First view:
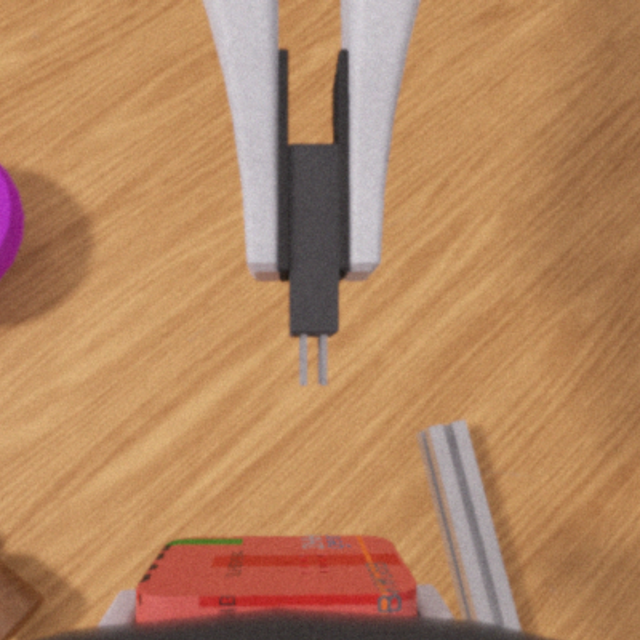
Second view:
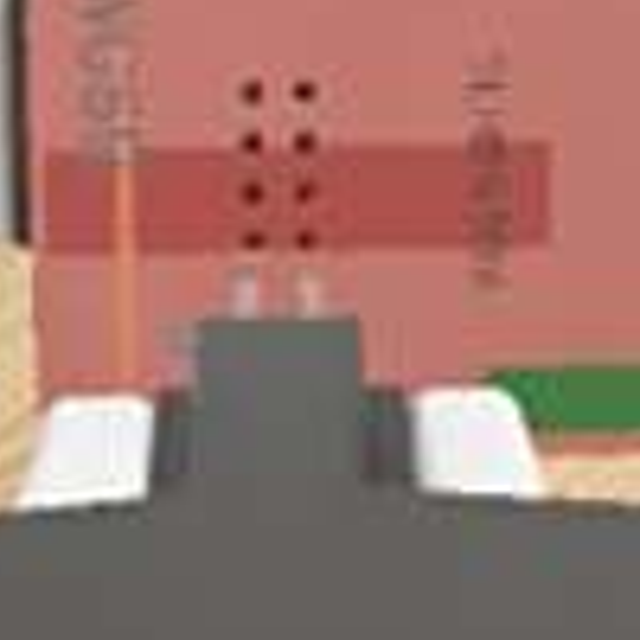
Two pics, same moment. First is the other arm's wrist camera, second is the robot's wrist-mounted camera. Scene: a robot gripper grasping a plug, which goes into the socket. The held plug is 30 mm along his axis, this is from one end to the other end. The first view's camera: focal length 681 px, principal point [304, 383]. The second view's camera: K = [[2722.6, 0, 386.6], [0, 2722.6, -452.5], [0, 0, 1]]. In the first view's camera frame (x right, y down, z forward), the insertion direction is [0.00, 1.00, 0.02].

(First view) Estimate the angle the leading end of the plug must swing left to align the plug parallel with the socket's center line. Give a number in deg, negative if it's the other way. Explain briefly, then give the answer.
Leading end at [312, 384]
20 mm back along its center line: [312, 232]
If it were straight, that would be at [312, 232]
The difference has a component of 0.1 px right
At about 7.63 px/mm, that's 0.1 / 7.63 = 0.0 mm
Its back end leans asin(0.0 / 20) = 0° that way
So: 0
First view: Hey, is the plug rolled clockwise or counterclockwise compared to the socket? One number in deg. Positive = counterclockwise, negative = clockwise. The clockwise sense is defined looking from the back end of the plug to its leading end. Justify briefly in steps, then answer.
Across its leading end, its midline runs from [300, 384] to [325, 384]
Matched to the socket, that would run from [300, 384] to [325, 384]
So it's rolled about 0°
So: 0
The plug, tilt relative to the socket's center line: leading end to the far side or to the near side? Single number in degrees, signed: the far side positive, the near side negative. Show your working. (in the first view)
If it were straight, the plug would be seen about 89° from end-on
It's seen about 89° from end-on
Its back end leans 89 - 89 = 0°
So: 0
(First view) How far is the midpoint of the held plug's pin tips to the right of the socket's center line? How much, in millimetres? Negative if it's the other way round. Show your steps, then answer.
Leading end at [312, 384], socket at [313, 563]
Gap along the axis ≈ 23.5 mm
Pushed straight in, it lands at [313, 563]
Its miss has a component of 0.1 px left
Scale that way ≈ 7.57 px/mm
Offset = 0.1 / 7.57 = 0.0 mm
So: 0.0
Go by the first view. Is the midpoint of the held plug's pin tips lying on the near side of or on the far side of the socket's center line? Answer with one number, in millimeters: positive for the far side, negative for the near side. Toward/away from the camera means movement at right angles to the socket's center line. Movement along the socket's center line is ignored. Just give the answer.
0.0
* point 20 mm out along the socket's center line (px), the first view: [313, 411]
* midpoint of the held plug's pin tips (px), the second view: [280, 379]
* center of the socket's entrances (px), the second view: [278, 169]
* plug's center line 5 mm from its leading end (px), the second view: [281, 435]
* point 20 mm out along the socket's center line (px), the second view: [279, 342]
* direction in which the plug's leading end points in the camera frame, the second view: [-0.04, -0.13, 0.99]
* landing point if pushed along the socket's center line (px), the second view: [278, 169]
